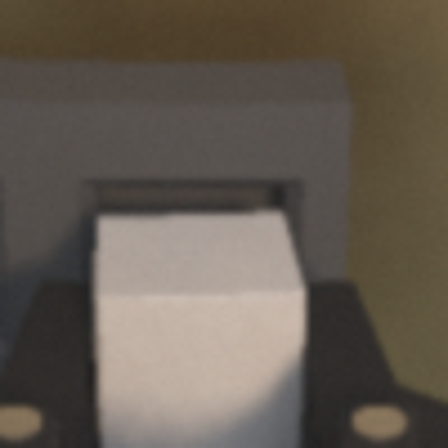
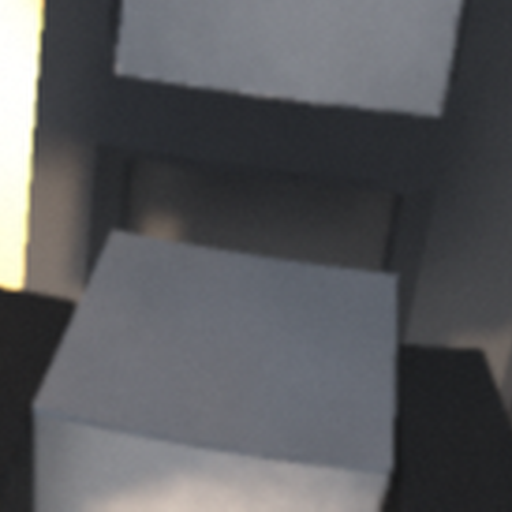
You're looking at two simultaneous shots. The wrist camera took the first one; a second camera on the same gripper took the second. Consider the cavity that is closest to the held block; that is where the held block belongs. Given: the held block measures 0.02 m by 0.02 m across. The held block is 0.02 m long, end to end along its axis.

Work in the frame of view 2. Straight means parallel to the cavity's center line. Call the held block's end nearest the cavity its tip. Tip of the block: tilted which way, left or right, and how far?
3.0° to the right
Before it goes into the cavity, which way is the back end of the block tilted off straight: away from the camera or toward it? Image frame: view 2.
The back end is tilted 3.9° away from the camera.
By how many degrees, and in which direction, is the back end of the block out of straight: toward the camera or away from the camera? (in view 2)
3.9°, away from the camera
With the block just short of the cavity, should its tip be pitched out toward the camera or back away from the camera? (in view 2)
Back away from the camera
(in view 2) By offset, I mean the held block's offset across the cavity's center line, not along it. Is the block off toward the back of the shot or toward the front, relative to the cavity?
Toward the back
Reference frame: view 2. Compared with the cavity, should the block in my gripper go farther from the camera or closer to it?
It should go closer to the camera.
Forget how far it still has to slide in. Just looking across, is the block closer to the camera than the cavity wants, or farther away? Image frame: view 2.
farther away
